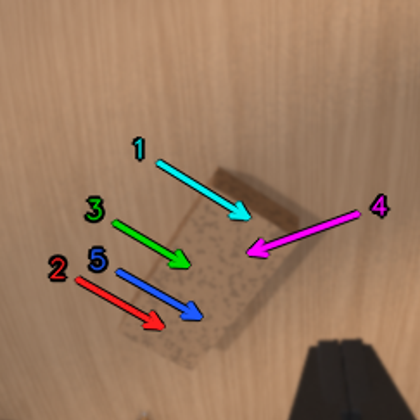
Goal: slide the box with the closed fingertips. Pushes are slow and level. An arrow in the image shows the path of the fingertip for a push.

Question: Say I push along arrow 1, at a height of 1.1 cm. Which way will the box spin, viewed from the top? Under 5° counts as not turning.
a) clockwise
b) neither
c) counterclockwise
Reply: a
